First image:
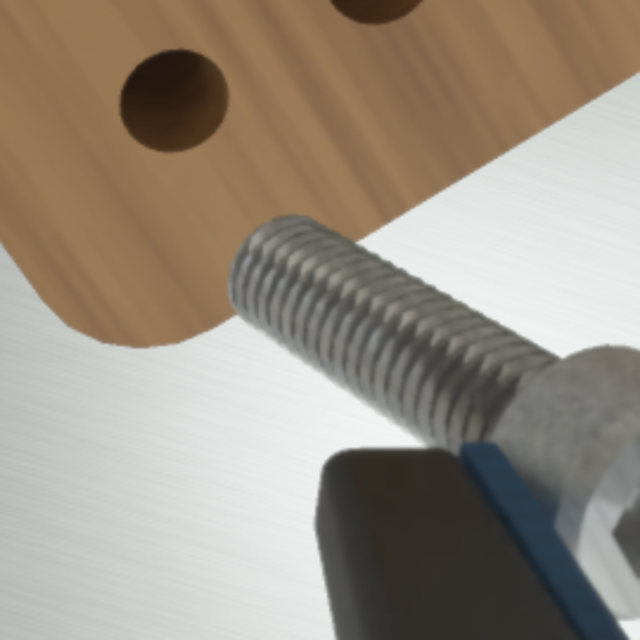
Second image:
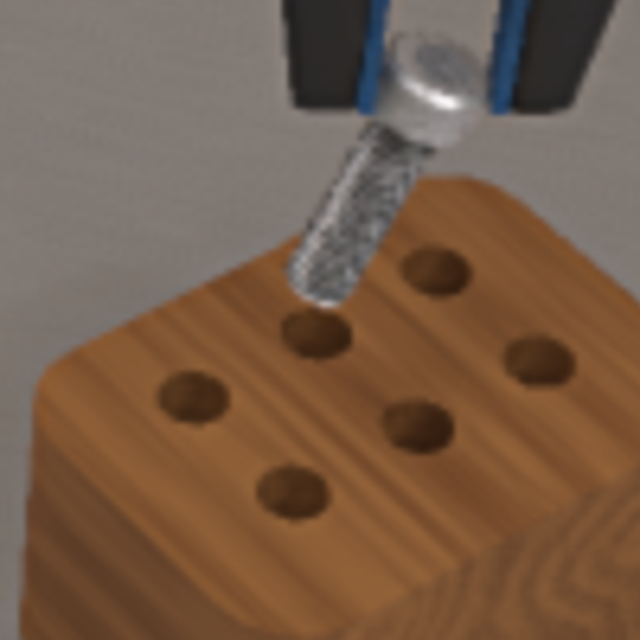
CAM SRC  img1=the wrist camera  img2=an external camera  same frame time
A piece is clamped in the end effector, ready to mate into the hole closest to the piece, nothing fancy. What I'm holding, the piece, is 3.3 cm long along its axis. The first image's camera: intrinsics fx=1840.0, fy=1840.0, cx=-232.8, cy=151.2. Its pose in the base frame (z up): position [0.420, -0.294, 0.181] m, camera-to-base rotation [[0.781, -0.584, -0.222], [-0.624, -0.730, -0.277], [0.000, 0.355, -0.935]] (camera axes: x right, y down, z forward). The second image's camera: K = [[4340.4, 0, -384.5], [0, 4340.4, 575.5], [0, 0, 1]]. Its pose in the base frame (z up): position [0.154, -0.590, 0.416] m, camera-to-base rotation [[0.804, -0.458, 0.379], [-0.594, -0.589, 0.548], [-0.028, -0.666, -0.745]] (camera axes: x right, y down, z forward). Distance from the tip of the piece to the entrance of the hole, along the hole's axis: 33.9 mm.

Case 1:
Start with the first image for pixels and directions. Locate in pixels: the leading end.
[278, 271]
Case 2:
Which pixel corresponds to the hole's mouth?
[174, 101]
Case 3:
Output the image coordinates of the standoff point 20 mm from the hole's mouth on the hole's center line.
[232, 194]
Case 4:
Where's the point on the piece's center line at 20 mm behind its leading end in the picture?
[491, 402]
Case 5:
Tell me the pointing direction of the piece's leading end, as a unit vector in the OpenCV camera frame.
[-0.32, -0.29, 0.90]
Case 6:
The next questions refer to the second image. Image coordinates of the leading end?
[316, 282]
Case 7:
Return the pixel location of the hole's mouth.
[293, 492]
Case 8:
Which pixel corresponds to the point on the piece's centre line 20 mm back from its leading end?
[392, 151]
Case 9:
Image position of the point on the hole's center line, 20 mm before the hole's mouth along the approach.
[309, 372]
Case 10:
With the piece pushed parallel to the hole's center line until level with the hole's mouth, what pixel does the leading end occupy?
[289, 489]
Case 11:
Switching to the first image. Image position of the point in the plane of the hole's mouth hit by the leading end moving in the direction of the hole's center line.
[169, 96]
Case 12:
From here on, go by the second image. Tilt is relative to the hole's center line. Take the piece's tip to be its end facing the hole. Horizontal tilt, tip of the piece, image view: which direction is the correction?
Right
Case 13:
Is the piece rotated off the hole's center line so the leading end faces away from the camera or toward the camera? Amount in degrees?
5.7 degrees toward
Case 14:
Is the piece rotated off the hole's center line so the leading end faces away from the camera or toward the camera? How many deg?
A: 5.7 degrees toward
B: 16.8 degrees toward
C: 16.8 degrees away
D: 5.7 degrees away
A
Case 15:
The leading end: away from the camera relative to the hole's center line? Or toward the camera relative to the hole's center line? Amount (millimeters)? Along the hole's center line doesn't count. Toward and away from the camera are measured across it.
0.4 mm away
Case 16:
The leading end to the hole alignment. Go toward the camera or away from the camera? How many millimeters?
0.4 mm toward
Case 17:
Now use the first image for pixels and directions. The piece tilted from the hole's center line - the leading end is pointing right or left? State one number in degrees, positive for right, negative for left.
-18.8
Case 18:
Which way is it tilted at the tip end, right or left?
left
